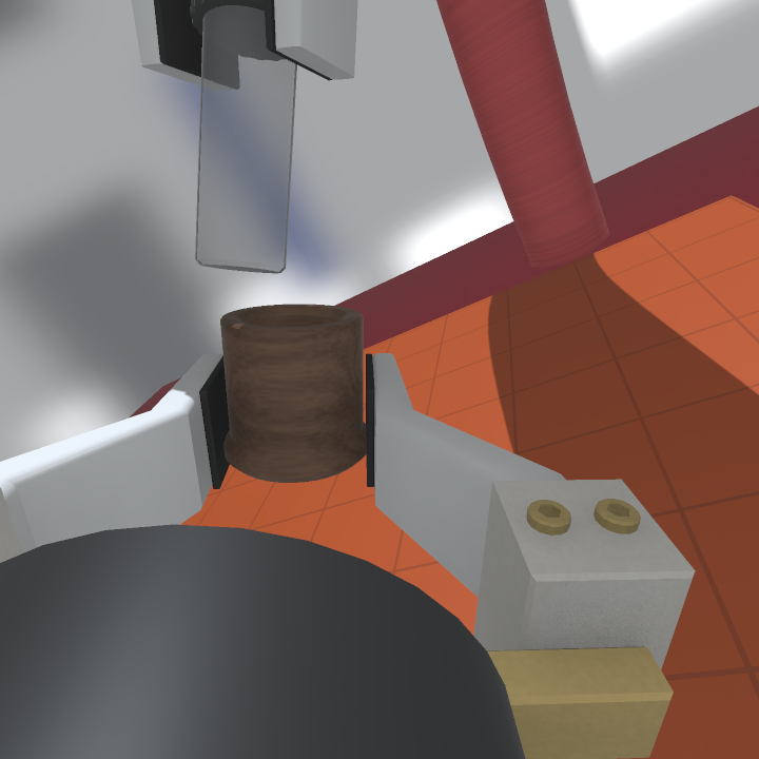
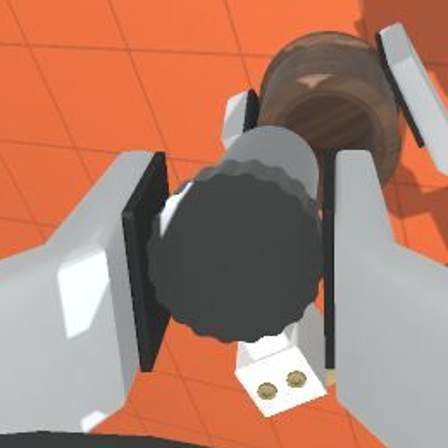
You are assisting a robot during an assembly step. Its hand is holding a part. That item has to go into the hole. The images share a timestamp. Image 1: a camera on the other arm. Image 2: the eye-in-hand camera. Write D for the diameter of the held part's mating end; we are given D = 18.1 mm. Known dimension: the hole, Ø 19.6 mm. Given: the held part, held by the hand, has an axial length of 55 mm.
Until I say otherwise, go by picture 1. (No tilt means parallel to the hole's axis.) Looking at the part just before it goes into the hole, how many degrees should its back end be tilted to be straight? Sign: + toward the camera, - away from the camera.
+8.9°
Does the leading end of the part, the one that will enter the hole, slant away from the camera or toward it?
toward
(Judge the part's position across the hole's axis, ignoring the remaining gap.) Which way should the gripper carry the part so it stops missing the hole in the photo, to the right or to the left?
It should carry it to the right.
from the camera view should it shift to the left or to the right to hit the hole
to the right
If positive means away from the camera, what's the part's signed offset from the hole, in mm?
+4.4 mm
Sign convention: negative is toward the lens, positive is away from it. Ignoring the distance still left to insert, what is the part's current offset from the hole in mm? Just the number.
4.4
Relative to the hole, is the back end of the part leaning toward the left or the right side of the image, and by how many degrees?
Toward the right side, 6.3 degrees
